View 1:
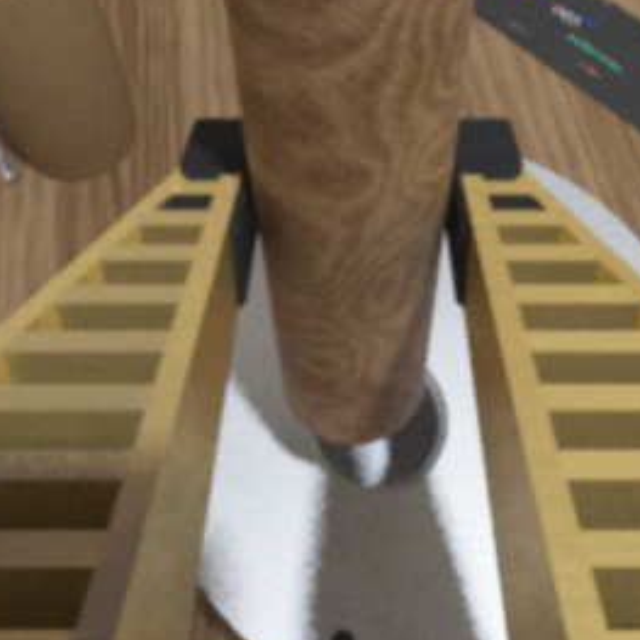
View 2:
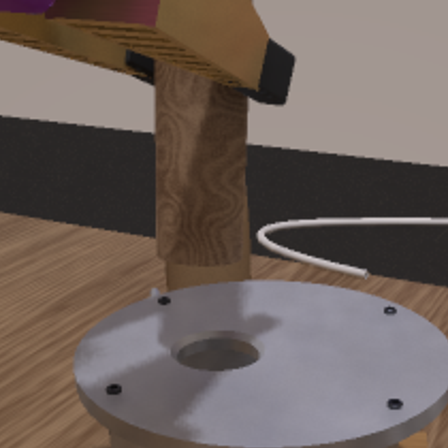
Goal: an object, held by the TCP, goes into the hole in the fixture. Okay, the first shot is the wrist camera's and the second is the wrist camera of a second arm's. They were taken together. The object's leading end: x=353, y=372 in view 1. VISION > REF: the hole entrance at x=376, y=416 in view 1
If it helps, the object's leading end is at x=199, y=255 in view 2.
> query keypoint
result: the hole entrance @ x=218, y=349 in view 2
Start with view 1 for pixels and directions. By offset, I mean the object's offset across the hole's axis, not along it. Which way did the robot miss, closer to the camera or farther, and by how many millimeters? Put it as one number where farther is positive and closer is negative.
-1.4 mm
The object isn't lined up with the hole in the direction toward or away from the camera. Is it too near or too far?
Too near
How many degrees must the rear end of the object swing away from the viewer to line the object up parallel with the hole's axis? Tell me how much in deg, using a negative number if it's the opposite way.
-6
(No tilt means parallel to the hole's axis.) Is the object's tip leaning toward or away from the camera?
It's leaning toward the camera.
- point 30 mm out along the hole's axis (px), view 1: x=380, y=367
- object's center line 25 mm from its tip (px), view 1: x=352, y=303
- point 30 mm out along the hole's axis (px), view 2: x=214, y=259
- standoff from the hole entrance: 30.6 mm
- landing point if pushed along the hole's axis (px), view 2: x=204, y=346
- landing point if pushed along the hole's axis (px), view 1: x=353, y=421
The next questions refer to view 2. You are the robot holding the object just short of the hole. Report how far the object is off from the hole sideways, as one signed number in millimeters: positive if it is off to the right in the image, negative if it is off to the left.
-4.5 mm
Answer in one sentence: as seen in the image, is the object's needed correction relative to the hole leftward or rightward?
Its needed correction is rightward.
